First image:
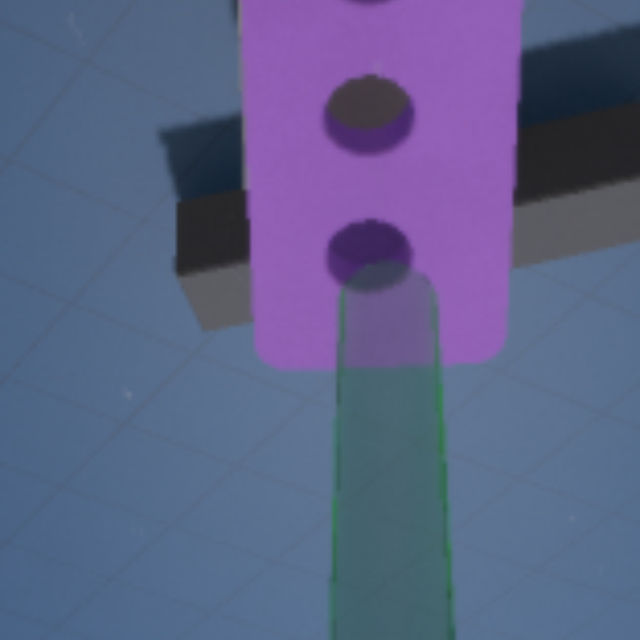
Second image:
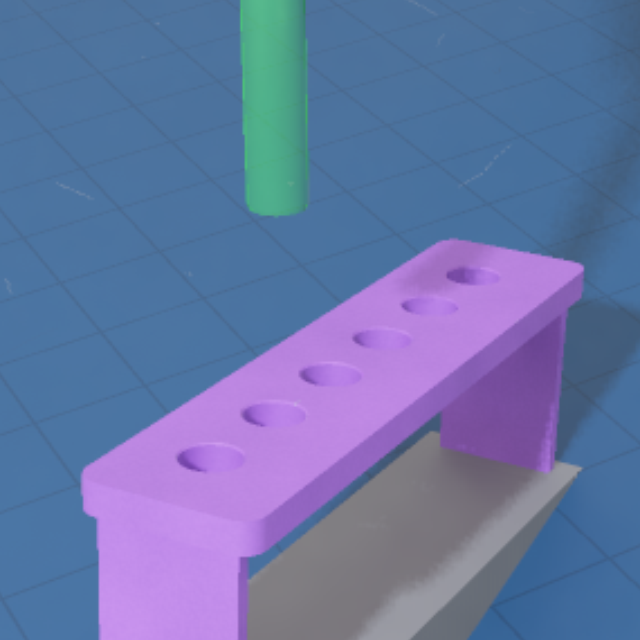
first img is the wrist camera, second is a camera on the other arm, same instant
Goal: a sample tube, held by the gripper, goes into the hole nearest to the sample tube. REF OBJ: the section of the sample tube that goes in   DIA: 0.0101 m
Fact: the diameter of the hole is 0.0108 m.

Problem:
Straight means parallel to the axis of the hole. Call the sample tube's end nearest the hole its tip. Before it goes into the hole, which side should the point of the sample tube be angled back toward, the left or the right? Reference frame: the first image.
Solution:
It should be angled back toward the left.
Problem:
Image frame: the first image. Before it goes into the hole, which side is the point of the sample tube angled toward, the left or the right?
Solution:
It's angled toward the right.
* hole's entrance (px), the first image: (369, 116)
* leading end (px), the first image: (388, 298)
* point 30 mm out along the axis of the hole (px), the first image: (384, 260)
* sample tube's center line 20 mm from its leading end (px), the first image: (389, 425)
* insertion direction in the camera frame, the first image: [-0.05, -0.42, 0.90]
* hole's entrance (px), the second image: (274, 413)
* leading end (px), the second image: (277, 208)
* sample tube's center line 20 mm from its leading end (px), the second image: (274, 85)
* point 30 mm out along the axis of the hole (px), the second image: (278, 244)
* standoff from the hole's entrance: 36 mm
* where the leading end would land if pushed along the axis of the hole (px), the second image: (273, 414)
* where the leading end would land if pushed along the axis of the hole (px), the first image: (368, 118)
